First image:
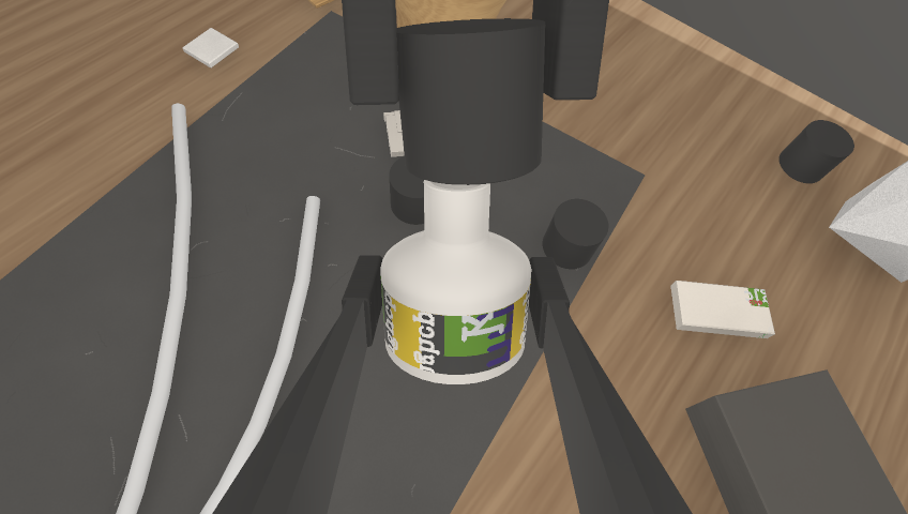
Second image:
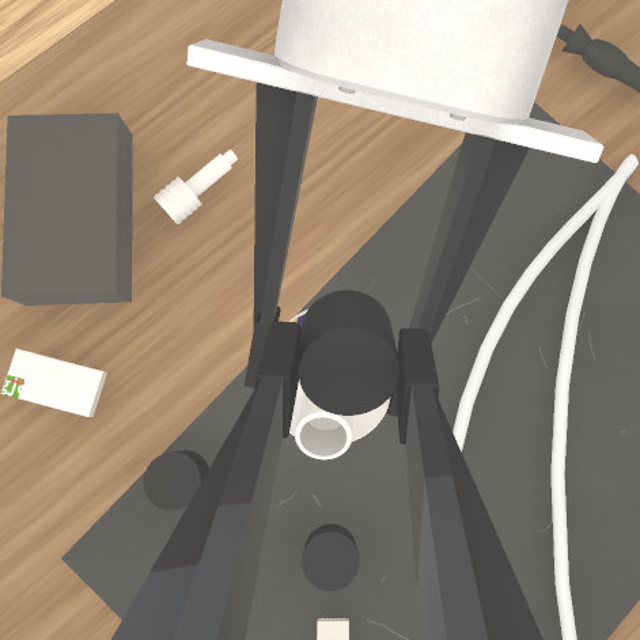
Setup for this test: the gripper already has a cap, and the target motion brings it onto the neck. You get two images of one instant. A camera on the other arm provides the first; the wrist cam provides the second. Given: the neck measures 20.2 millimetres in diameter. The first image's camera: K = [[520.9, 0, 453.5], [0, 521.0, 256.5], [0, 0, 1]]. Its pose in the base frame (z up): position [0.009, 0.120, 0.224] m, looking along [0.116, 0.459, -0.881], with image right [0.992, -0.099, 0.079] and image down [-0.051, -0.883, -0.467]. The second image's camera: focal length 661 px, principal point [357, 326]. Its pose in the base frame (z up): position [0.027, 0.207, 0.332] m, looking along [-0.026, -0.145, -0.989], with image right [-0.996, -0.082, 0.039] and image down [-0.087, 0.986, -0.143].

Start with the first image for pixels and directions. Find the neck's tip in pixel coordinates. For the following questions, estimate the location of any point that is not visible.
[457, 179]

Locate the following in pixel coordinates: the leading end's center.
[473, 161]

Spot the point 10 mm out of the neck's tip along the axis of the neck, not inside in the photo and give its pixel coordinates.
[457, 147]

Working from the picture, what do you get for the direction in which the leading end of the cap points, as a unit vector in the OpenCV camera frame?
[0.05, 0.88, 0.48]

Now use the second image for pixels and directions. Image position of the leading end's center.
[346, 331]

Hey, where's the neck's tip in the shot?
[323, 437]

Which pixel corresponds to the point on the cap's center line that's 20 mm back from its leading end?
[348, 365]

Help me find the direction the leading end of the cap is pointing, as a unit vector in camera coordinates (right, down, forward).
[-0.05, -0.44, 0.90]

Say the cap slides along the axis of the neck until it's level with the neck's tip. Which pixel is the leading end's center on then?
[348, 299]

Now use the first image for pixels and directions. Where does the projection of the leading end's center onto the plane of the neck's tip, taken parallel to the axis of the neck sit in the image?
[470, 265]

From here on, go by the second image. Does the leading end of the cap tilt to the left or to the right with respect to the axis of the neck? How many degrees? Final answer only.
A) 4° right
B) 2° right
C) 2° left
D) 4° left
D

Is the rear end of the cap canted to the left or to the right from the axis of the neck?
right

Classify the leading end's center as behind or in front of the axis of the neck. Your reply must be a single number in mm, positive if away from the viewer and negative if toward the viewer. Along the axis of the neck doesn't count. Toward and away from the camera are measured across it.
-53

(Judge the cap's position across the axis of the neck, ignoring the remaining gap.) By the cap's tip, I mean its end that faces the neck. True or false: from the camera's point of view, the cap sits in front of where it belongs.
True

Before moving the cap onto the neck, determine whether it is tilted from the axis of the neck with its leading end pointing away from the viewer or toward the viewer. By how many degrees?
0°
